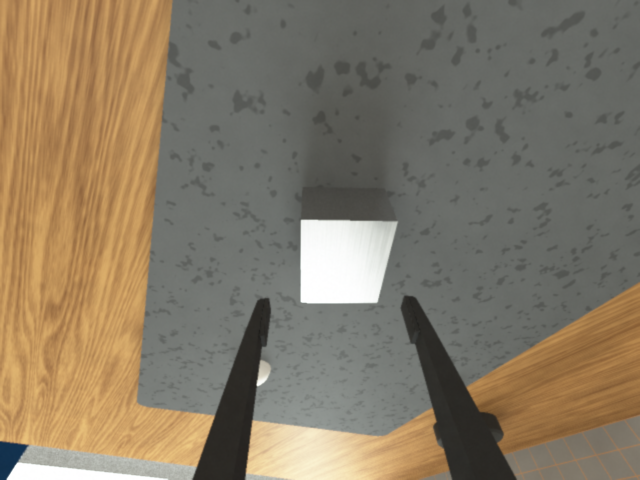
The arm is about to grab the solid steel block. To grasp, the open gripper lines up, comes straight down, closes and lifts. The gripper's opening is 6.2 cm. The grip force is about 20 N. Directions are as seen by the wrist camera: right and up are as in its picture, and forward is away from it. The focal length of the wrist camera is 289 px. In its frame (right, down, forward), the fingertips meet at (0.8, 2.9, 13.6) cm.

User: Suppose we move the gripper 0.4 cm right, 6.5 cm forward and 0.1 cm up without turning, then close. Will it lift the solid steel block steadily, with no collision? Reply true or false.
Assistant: false

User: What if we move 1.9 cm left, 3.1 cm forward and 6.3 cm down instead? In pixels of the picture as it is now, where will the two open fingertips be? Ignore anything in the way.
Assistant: (247, 400) and (354, 398)

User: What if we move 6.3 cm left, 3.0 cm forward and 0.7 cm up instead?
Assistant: (168, 279) and (277, 277)

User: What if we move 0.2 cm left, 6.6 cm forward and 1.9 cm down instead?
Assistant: (283, 309) and (372, 307)

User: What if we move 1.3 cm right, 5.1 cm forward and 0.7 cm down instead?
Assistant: (303, 296) and (399, 295)

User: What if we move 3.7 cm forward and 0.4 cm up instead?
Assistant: (280, 283) and (384, 281)

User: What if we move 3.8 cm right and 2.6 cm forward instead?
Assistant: (346, 293) and (456, 291)

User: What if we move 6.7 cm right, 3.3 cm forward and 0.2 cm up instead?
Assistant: (394, 288) and (499, 286)

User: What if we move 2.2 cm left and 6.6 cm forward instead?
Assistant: (255, 282) and (343, 281)
